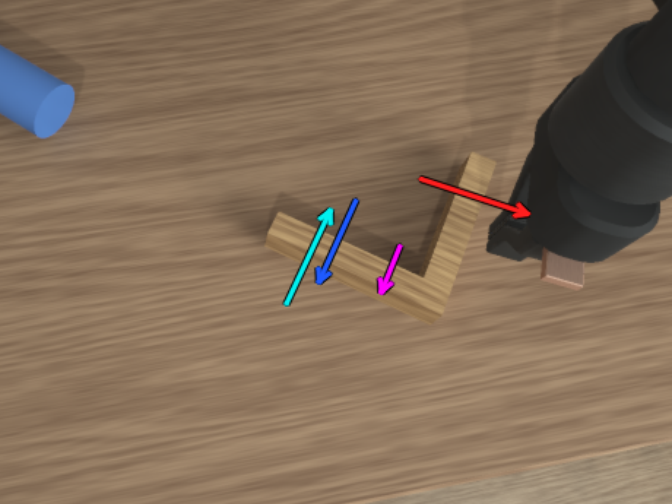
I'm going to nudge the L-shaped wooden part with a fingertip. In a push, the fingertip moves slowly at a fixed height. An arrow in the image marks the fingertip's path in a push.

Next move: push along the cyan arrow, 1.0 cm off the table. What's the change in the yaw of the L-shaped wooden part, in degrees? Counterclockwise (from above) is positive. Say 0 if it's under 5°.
-32
